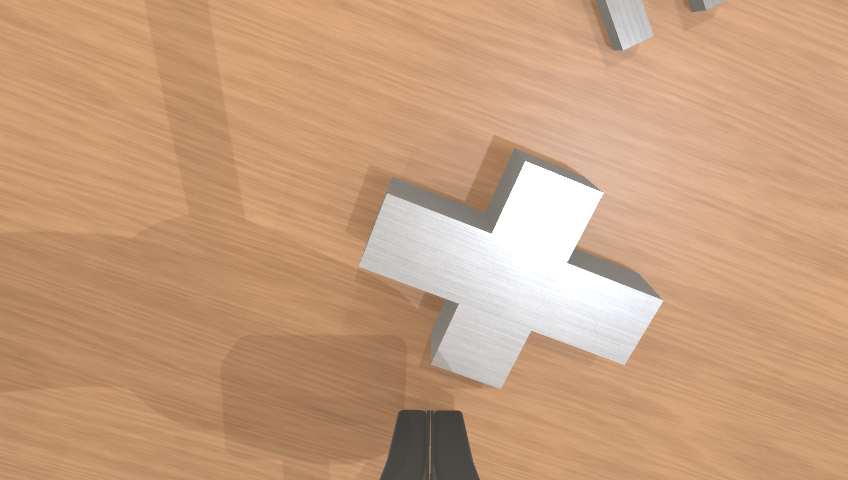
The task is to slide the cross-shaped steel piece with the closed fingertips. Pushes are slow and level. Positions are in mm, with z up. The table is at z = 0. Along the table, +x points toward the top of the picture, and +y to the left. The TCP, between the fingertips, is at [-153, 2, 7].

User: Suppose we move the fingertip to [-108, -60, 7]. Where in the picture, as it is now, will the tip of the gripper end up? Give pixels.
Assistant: [641, 299]

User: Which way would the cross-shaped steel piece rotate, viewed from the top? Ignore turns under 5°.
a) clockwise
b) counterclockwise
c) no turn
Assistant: b
